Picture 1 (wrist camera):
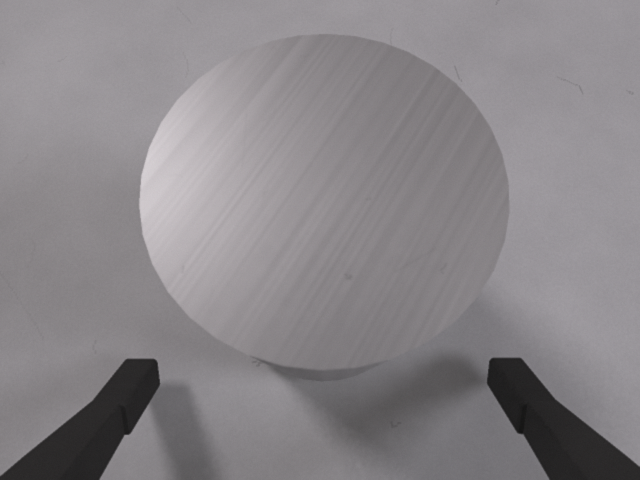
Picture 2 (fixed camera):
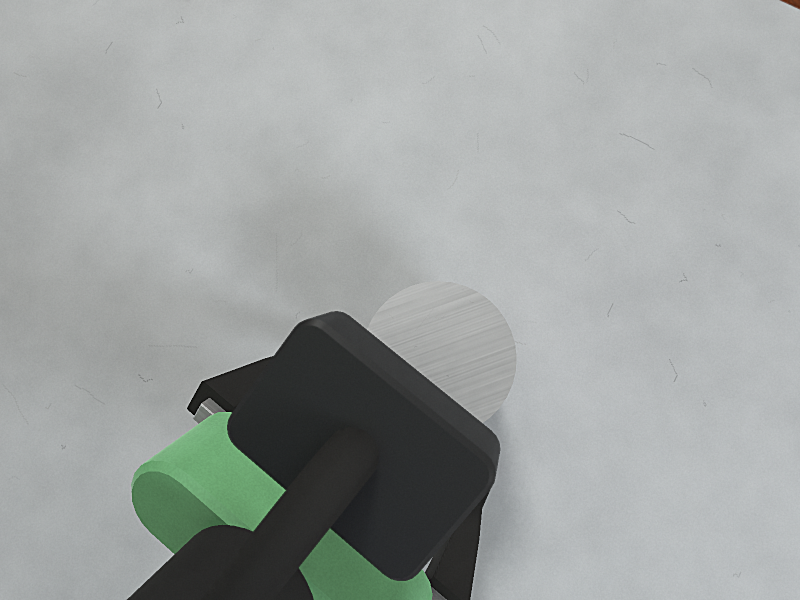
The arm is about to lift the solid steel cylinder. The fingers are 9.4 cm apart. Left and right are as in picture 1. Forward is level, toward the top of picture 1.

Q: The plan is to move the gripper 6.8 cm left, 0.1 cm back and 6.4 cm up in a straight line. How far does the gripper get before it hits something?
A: About 4.3 cm
